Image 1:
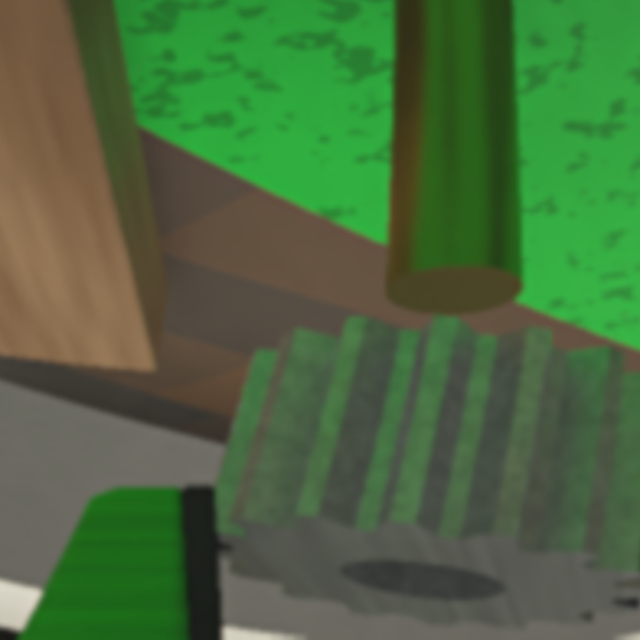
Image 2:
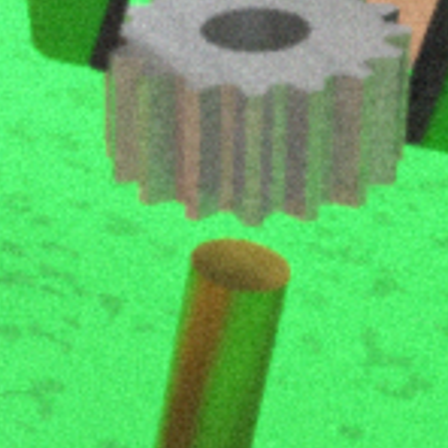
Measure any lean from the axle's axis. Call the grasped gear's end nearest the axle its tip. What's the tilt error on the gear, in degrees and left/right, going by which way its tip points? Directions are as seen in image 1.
8° right
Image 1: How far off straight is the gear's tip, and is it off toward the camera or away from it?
4°, away from the camera
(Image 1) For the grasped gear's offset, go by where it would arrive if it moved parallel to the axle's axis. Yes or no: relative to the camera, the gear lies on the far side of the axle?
No
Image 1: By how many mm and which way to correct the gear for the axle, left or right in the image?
0.8 mm left
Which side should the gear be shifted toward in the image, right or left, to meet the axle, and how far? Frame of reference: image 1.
Left, 0.8 mm
